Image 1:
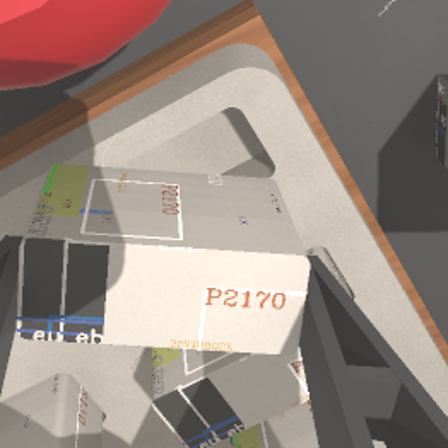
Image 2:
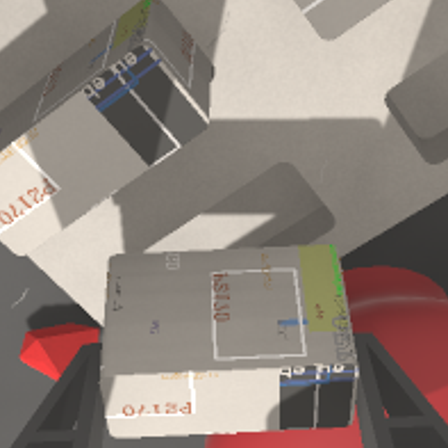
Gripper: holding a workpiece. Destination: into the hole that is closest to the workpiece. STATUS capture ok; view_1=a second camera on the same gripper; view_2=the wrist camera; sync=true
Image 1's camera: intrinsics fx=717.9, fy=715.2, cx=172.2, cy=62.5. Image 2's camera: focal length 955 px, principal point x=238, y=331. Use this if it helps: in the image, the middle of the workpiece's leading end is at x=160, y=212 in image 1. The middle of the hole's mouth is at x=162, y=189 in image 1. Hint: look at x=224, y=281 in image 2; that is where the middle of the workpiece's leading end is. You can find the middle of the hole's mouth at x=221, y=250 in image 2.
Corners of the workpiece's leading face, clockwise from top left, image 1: x=49, y=162, x=278, y=178, x=268, y=260, x=45, y=245
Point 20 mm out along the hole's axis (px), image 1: x=165, y=245
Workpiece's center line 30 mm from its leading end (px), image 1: x=162, y=292
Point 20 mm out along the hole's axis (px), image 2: x=220, y=307
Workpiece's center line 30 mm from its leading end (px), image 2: x=230, y=396
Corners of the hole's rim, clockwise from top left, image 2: x=107, y=275, x=286, y=156, x=340, y=224, x=165, y=332
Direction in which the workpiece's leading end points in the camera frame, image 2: [-0.04, -0.73, 0.68]
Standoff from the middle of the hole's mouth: 10.2 mm
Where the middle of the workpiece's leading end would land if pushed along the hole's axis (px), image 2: x=225, y=253
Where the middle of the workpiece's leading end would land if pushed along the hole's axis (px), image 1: x=159, y=185

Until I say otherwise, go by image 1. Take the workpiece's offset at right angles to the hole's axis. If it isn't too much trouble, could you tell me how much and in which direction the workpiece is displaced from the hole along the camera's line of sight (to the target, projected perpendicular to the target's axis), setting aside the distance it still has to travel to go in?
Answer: 1.0 mm toward the camera

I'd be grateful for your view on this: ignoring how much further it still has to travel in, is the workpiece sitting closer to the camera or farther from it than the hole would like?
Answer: closer

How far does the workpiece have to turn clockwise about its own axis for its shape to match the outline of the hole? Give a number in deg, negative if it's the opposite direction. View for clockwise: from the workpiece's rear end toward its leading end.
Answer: -35

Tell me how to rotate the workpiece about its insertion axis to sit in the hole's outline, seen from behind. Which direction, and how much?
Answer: Counterclockwise, 35 degrees

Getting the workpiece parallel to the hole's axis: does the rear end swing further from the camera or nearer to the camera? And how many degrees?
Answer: Further, 9°

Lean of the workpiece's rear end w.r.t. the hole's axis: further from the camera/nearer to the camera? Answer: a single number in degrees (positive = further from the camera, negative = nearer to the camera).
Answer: -9
